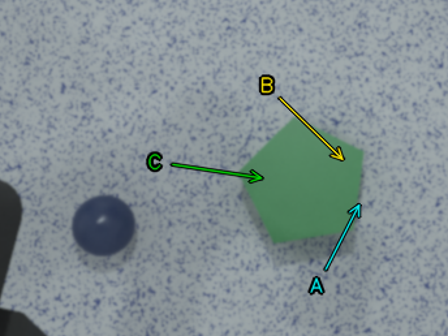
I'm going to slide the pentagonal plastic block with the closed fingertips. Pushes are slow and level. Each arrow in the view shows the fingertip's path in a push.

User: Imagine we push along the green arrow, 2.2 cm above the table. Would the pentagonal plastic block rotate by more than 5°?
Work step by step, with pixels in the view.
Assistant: The push goes from [172, 164] to [261, 177].
In the view, it goes mostly right.
The center of mass is at [304, 184].
The push's line passes through the center of mass.
Pushing right, through the center of mass, slides it with almost no turn.
Answer: No.
